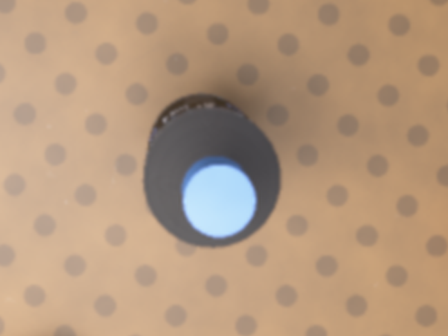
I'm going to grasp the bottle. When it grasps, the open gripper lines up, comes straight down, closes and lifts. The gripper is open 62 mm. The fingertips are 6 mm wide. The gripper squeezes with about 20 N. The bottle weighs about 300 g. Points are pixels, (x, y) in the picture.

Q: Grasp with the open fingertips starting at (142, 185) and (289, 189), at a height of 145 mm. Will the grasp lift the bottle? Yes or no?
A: Yes
